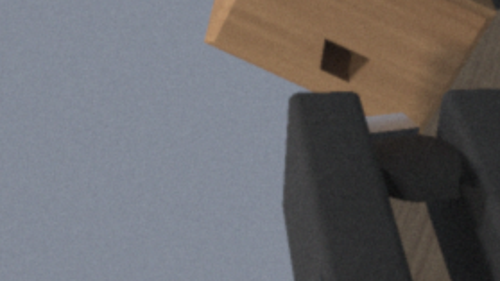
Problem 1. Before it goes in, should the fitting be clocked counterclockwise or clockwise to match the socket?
clockwise
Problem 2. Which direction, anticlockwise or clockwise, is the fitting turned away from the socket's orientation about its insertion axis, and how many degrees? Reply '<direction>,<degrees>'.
anticlockwise,32
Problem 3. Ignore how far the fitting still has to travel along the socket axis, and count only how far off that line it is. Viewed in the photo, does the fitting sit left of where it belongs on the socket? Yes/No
No
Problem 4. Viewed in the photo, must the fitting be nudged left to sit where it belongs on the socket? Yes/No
Yes
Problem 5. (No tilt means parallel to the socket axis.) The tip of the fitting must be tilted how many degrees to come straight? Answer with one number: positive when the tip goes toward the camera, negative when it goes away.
+15°
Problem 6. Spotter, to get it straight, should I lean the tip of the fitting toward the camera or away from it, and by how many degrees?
Toward the camera, 15°
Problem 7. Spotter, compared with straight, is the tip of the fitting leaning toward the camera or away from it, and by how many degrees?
Away from the camera, 15°
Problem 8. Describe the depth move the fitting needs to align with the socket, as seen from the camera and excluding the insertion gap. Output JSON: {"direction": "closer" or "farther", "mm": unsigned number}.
{"direction": "closer", "mm": 3.0}
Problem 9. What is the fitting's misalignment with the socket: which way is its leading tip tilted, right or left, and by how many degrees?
Left, 8 degrees
